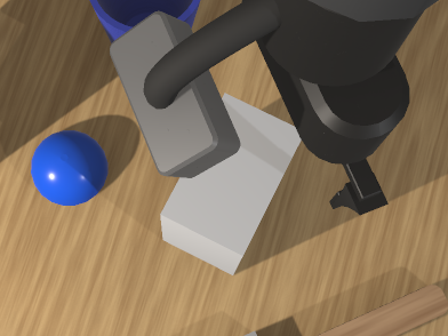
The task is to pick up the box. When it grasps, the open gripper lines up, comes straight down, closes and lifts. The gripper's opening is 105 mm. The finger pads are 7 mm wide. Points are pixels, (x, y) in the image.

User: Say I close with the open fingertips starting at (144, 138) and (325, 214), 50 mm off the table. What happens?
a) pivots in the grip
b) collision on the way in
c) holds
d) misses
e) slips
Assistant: c
